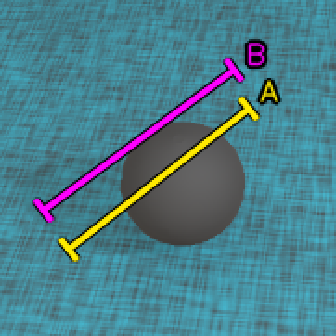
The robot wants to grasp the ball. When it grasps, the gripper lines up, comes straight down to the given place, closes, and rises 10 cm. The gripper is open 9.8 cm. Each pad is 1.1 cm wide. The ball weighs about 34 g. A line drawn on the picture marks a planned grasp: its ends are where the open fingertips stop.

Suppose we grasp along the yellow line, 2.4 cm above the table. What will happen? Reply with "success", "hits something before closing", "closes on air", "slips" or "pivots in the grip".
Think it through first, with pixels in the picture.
Open fingertips: [68, 249] and [248, 108]
Way in: clear.
The fingers overlap it by 2.3 cm from their tips.
Width at the pads: 4.5 cm
Once gripped, the pads press on it about 15° from head-on.
Weight: about 34 g
Center of mass: [183, 183], 0.8 cm horizontally from the middle of where it's gripped
The pads can hold that.
Answer: success
